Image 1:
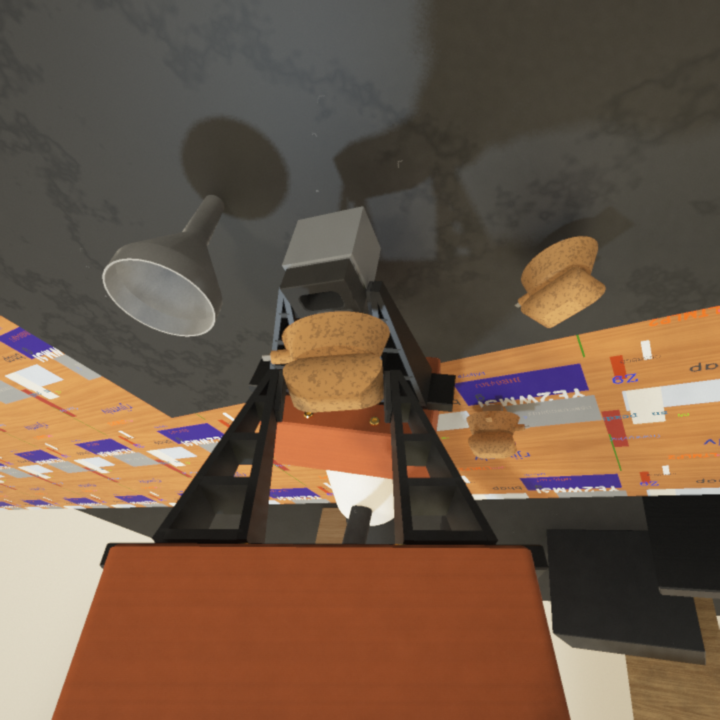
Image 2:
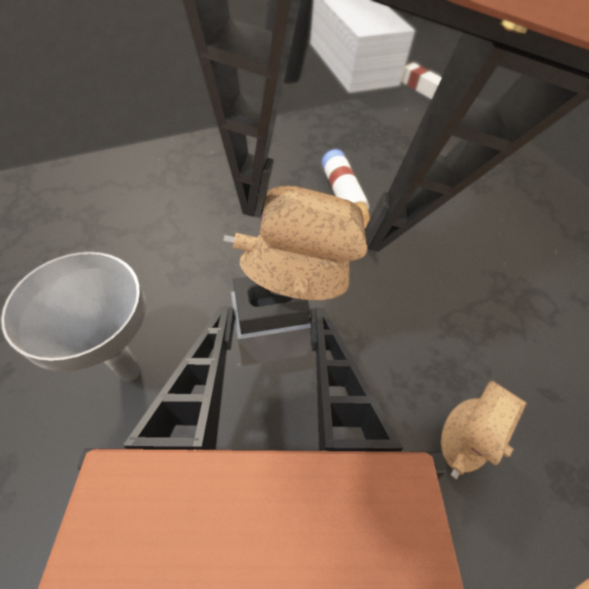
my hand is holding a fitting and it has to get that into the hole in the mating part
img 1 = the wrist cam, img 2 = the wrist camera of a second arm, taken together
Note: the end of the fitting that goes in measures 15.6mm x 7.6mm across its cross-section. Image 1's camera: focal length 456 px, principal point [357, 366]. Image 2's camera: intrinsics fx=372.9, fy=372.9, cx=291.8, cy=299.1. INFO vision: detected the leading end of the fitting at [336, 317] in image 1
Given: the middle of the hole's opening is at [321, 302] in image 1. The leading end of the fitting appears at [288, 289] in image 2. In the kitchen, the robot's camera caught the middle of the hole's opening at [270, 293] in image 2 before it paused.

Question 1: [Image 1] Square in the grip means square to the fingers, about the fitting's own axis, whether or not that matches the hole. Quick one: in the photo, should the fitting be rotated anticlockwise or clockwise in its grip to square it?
It should be rotated clockwise in its grip.
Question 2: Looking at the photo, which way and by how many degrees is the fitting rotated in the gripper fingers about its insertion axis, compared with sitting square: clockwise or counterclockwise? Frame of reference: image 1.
counterclockwise, 6°
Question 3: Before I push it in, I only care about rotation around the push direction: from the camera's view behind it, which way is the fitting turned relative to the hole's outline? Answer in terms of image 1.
Clockwise
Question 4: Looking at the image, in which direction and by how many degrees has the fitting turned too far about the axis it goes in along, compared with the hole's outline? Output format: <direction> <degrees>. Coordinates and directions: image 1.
clockwise 15
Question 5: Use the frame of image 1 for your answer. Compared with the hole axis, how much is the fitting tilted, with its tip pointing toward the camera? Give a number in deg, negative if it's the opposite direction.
-10
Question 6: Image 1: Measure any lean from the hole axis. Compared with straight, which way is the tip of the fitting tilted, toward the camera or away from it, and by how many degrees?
Away from the camera, 10°
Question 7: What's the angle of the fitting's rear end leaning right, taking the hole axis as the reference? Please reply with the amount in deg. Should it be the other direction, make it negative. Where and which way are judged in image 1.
+9
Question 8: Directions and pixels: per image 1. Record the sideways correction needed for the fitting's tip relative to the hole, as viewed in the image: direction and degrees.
Right, 9°
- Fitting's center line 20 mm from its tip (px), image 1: [335, 354]
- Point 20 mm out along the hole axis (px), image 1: [310, 341]
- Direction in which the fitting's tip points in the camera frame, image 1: [-0.02, -0.75, 0.66]
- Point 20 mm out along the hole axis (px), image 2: [270, 263]
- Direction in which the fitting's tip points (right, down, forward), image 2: [-0.25, 0.60, 0.76]
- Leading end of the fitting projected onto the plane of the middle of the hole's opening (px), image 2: [288, 297]
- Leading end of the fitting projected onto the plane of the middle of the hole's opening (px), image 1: [338, 305]
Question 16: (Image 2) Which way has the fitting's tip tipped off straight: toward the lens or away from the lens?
Toward the lens, by 6°.
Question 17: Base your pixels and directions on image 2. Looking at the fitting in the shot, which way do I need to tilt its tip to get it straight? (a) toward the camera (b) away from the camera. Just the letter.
b
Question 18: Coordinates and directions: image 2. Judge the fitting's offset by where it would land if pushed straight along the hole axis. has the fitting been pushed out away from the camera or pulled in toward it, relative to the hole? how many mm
pulled in toward the camera, 1.7 mm
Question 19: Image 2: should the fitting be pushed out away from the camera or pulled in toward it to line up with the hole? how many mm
pushed out away from the camera, 1.7 mm
